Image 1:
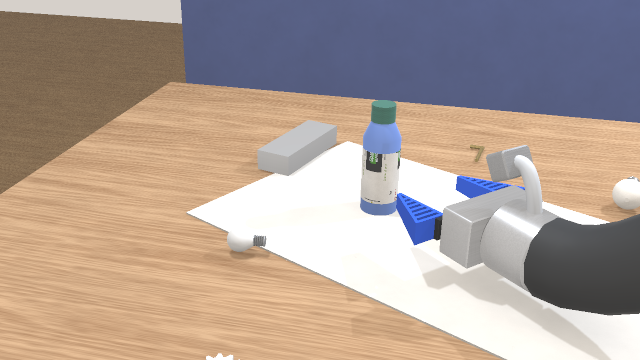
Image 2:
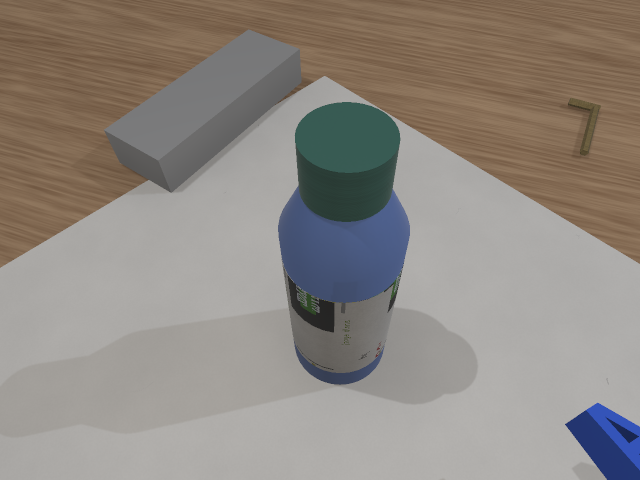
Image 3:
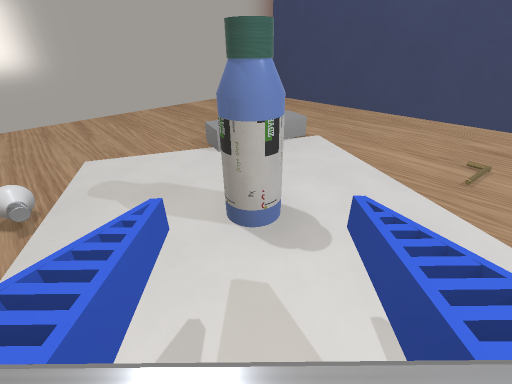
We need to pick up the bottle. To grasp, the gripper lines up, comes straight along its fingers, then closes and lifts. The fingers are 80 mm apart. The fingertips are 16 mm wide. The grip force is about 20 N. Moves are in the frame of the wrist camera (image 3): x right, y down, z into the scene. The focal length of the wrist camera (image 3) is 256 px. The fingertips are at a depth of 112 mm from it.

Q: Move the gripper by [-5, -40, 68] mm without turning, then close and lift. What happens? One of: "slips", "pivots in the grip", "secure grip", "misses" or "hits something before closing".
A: secure grip

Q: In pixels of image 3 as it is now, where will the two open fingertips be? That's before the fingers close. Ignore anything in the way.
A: [193, 148] and [307, 147]

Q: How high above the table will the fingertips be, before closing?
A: 54 mm
